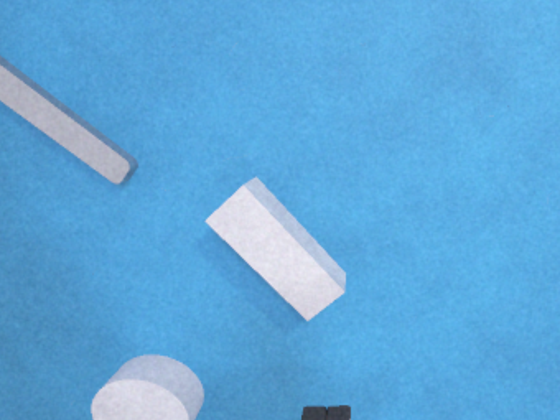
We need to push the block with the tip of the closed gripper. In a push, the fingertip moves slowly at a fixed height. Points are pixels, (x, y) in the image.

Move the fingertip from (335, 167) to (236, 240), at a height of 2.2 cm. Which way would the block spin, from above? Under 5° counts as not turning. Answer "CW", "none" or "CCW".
CCW
